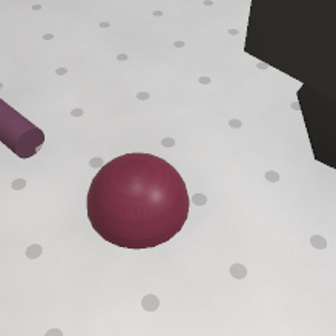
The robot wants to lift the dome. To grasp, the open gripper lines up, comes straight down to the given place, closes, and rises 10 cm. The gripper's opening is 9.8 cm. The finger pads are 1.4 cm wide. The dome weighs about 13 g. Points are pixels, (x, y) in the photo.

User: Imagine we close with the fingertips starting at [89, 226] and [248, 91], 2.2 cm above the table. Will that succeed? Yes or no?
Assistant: No
